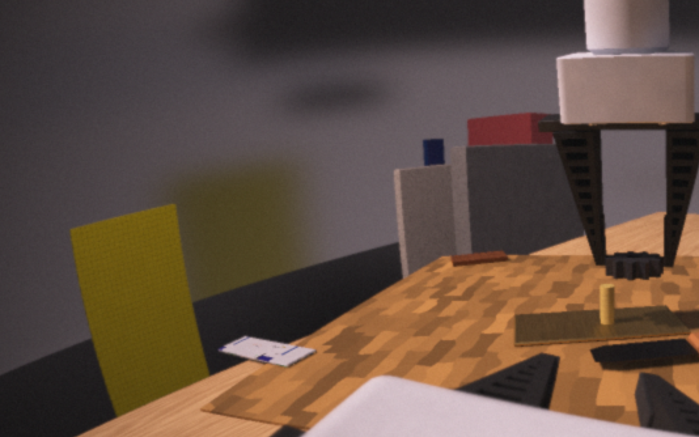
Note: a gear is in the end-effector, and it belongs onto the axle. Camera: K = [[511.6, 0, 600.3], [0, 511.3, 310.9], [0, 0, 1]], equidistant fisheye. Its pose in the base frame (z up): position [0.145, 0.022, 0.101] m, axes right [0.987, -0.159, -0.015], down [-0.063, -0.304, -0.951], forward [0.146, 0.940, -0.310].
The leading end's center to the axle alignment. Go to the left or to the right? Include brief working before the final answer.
Leading end at x=634, y=273, axle at x=607, y=285
Gap along the axis ≈ 7.4 mm
Pushed straight on, it lands at x=634, y=286
Its miss has a component of 27.1 px to the right
Scale that way ≈ 1.76 px/mm
Offset = 27.1 / 1.76 = 15.4 mm
Answer: Left

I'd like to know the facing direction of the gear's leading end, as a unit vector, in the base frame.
[0.00, 0.00, -1.00]

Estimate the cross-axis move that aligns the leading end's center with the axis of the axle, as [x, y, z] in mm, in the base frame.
[-14.8, 4.3, 0.0]

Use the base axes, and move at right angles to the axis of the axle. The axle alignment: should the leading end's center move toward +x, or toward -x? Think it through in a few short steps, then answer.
Move to the right ≈ -15.3 mm, along [0.98, -0.19, 0.00]
Move away from the viewer ≈ 1.3 mm, along [0.19, 0.98, 0.00]
x: -15.3 × 0.98 + 1.3 × 0.19 = -14.7 mm
Answer: -x

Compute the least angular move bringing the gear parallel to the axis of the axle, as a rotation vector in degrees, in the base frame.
[0, 0, 0]

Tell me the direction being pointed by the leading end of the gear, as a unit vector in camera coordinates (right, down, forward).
[0.01, 0.95, 0.31]
